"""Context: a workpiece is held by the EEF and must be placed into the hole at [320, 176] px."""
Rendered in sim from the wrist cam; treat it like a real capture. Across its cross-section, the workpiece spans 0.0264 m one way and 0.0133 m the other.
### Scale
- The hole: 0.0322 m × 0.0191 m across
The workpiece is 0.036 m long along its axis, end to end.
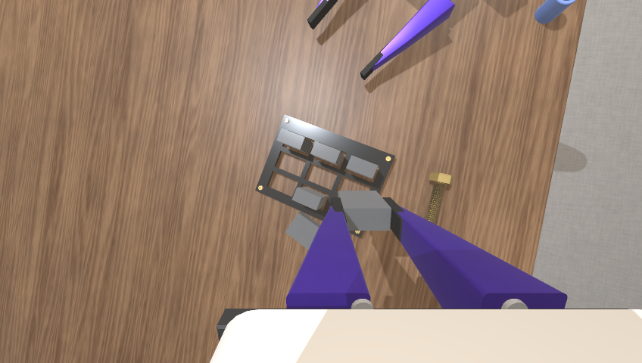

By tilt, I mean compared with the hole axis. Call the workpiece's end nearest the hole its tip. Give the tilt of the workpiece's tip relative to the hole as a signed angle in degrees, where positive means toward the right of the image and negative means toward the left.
-10°

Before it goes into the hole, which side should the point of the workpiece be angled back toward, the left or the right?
It should be angled back toward the right.

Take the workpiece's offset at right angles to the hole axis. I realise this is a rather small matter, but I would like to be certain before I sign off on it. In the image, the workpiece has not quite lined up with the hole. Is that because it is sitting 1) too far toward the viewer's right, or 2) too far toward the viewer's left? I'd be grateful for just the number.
1

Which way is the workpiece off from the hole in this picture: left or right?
right

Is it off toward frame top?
No

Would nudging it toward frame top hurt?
No

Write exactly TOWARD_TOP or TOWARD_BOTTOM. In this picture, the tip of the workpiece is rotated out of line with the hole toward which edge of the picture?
TOWARD_TOP

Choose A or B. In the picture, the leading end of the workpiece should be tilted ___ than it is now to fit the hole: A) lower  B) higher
A

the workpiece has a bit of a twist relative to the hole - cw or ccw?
ccw
